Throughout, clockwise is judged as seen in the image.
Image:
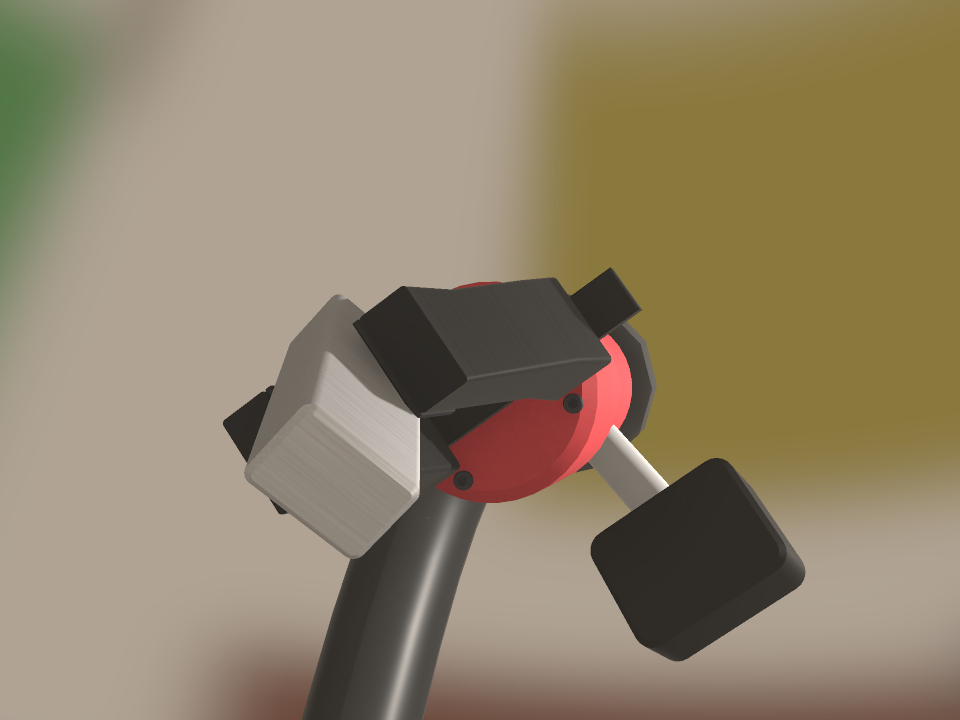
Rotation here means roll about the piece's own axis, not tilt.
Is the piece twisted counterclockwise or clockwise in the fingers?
counterclockwise
